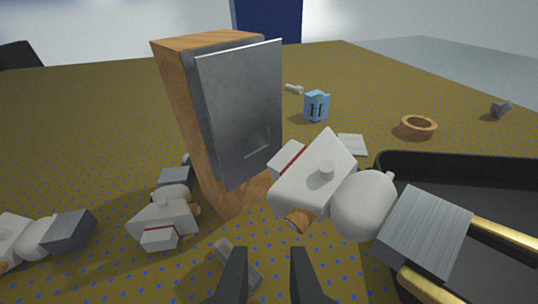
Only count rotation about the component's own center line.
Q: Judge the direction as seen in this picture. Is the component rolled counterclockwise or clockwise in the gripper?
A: Counterclockwise
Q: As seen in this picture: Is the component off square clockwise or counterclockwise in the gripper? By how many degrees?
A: 15.2° counterclockwise
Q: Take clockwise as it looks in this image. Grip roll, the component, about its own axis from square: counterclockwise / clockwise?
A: Counterclockwise
